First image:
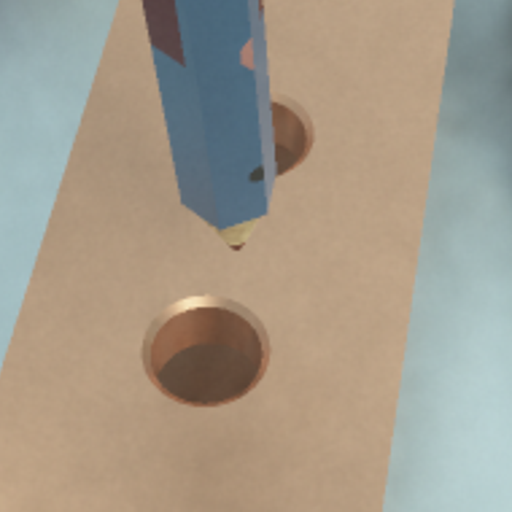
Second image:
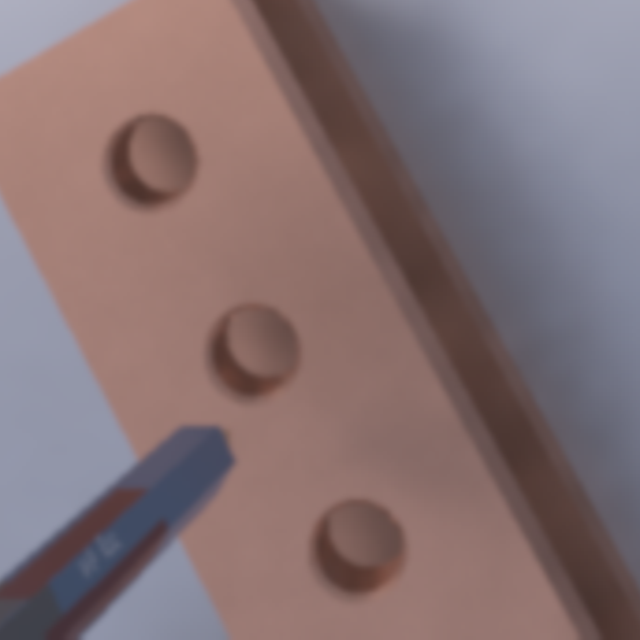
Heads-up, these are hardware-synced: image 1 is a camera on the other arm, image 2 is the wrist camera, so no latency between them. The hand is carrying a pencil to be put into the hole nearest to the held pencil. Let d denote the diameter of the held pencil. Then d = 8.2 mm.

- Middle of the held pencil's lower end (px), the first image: (237, 247)
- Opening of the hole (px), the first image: (206, 349)
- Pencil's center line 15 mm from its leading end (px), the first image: (224, 154)
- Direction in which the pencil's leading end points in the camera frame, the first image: [0.06, 0.47, 0.88]
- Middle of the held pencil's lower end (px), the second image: (227, 433)
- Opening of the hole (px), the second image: (252, 354)
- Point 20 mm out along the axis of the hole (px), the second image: (202, 418)
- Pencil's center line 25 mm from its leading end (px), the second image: (149, 507)
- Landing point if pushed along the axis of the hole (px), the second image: (253, 397)
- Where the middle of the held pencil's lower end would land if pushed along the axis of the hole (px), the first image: (238, 313)

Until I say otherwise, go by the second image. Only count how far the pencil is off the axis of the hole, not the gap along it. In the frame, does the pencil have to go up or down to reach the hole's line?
It has to go up in the frame.

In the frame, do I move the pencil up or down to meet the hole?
up

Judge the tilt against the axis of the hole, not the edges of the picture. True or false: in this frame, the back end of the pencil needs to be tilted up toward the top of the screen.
False

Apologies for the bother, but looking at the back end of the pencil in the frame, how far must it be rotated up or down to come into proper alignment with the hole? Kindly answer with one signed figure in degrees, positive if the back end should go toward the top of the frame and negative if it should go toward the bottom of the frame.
-6°

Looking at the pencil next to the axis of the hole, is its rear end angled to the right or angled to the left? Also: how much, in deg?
1° left

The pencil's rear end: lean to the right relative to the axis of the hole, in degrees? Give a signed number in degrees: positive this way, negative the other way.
-1

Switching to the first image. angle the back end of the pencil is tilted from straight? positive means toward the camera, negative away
+5°
